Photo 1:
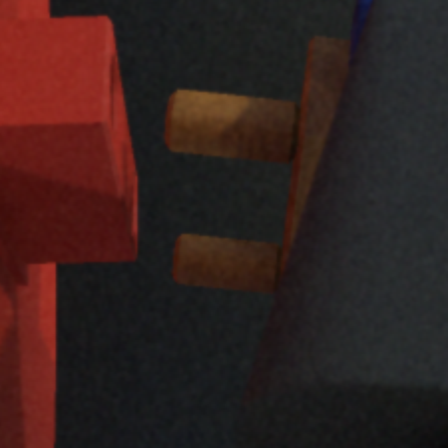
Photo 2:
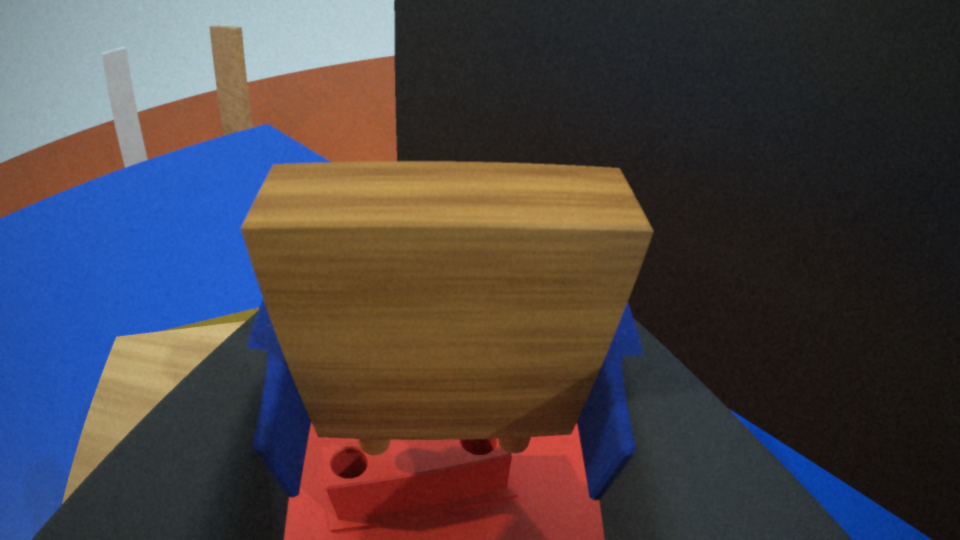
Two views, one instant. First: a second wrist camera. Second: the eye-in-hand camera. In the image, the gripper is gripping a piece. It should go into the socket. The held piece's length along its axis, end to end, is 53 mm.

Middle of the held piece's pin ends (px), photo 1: (171, 196)
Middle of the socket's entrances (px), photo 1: (125, 156)
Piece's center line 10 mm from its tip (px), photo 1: (268, 206)
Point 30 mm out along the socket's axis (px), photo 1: (424, 150)
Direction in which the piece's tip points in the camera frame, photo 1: [-0.98, -0.10, -0.15]
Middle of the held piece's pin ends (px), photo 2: (444, 443)
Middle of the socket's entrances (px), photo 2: (415, 451)
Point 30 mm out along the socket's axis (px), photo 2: (404, 333)
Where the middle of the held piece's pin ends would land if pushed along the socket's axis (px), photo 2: (444, 456)
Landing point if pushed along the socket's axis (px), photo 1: (129, 197)

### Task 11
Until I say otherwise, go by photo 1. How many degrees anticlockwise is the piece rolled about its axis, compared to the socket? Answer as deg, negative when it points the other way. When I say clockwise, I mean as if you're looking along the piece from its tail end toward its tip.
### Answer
-12

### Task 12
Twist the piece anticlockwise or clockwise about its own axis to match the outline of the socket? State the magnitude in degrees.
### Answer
Anticlockwise, 12 degrees

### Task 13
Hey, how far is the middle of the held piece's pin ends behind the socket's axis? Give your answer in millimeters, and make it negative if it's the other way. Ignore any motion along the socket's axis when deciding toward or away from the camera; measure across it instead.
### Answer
+3.8

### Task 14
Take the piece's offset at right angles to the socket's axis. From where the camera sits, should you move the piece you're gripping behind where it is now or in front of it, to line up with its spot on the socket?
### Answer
In front

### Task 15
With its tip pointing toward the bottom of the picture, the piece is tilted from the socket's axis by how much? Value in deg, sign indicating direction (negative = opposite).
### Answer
-7

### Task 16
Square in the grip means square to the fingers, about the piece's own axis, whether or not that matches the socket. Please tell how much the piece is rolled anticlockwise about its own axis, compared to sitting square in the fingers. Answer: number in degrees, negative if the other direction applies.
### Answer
+1

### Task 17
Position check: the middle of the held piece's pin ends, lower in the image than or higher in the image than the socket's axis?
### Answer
Lower

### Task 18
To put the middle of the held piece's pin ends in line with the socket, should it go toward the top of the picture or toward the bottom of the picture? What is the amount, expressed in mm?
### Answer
Up, 4.1 mm

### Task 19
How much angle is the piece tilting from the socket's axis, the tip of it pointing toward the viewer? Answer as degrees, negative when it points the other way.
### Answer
-4

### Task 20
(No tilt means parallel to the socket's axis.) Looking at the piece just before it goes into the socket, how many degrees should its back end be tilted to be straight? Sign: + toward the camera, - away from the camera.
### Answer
-4°

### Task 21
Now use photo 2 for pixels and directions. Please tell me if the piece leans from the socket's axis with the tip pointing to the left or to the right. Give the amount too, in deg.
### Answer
0 degrees

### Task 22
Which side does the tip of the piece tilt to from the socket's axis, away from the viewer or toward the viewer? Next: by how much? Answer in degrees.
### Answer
Away, 9 degrees

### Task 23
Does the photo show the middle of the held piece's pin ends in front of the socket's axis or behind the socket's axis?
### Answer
In front

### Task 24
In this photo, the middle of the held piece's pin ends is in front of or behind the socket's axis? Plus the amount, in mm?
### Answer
In front, 1.4 mm
